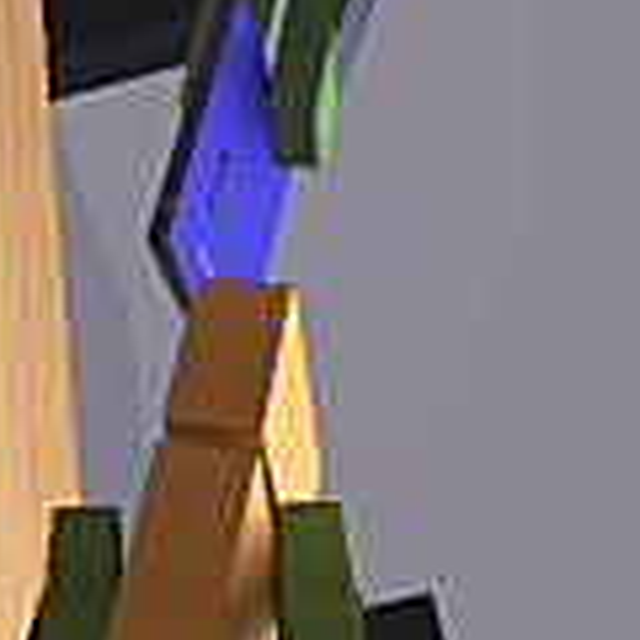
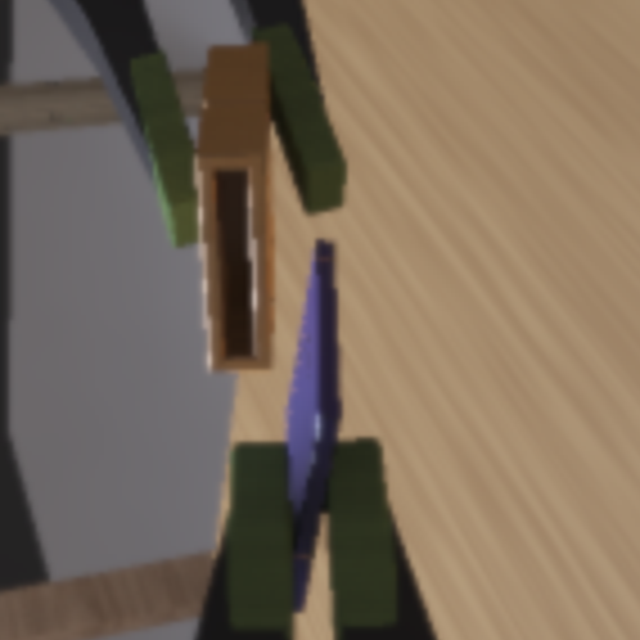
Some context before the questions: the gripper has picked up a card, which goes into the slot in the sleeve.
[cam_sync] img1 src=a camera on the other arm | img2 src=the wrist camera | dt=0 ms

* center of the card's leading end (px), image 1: (193, 320)
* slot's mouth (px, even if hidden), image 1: (263, 374)
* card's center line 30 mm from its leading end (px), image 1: (257, 85)
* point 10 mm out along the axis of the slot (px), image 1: (283, 281)
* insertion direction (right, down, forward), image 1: [-0.23, 0.75, -0.61]
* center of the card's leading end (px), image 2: (309, 329)
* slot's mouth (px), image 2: (235, 268)
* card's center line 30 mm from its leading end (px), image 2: (310, 505)
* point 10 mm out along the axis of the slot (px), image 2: (233, 313)
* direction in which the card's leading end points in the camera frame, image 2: [0.04, -0.46, 0.89]
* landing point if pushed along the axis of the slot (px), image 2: (308, 296)
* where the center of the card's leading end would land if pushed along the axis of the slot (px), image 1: (177, 386)
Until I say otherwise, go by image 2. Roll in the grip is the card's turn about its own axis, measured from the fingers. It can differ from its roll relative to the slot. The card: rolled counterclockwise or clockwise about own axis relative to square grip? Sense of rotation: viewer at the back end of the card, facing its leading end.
clockwise
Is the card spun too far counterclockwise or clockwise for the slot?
Clockwise
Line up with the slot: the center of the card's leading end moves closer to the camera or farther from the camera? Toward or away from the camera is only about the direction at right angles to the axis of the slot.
closer
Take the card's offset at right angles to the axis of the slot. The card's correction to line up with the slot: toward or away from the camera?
Toward
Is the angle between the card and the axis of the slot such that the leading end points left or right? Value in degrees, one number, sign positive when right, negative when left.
1
